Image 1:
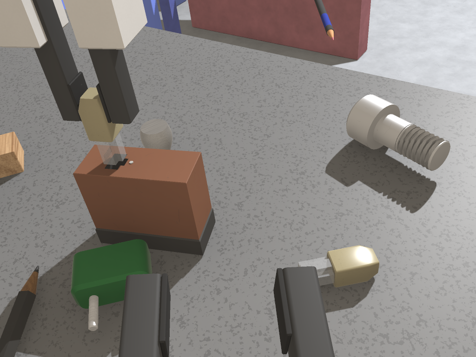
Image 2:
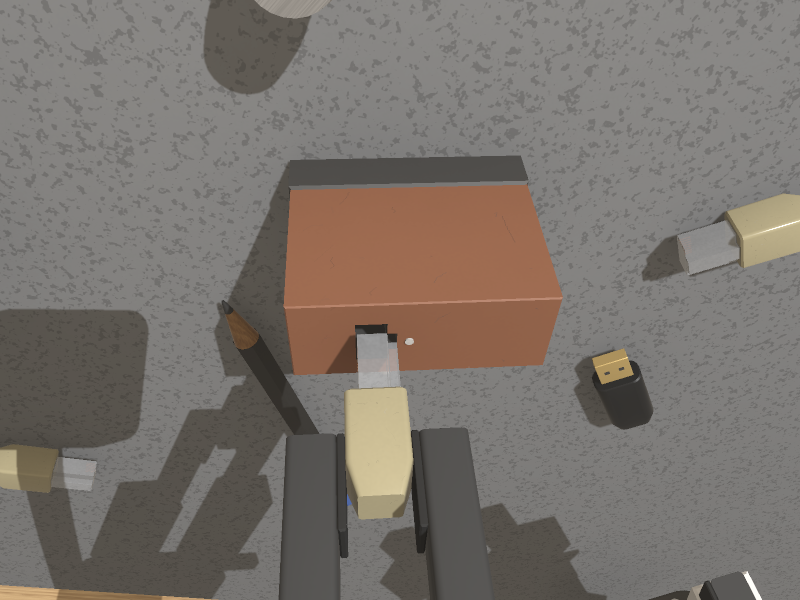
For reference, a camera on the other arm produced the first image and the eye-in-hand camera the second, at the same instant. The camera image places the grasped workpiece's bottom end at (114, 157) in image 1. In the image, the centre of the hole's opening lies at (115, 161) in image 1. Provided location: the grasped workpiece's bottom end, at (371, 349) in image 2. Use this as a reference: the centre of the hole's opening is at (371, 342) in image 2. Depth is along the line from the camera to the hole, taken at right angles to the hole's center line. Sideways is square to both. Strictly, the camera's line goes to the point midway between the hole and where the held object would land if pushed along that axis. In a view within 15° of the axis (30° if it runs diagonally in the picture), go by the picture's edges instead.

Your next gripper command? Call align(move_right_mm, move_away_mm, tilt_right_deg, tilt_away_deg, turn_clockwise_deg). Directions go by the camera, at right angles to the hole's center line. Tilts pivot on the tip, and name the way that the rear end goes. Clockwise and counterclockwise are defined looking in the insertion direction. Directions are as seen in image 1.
align(-0.1, -0.1, 0, 0, 0)
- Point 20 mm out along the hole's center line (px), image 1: (104, 129)
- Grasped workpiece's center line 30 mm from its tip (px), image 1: (97, 107)
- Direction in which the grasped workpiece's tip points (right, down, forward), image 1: [0.10, 0.75, 0.65]
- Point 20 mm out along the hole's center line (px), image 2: (375, 417)
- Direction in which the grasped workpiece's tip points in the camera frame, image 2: [-0.07, -0.74, 0.67]
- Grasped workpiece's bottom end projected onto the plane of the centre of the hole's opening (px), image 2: (371, 341)
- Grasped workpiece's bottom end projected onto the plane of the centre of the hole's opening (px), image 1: (116, 161)
